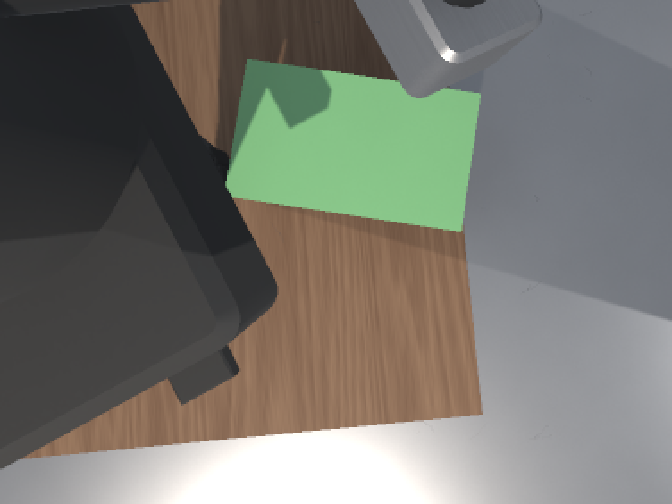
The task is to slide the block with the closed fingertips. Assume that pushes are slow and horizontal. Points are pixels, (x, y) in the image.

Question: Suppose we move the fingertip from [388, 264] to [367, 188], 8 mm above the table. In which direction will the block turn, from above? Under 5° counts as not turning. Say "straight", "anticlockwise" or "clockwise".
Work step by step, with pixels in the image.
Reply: In the image, it goes mostly up.
The center of mass is at [357, 152]. Projected to the push's height, it's at [360, 156].
The push's line passes through the center of mass.
Pushing up, through the center of mass, slides it with almost no turn.
Answer: straight
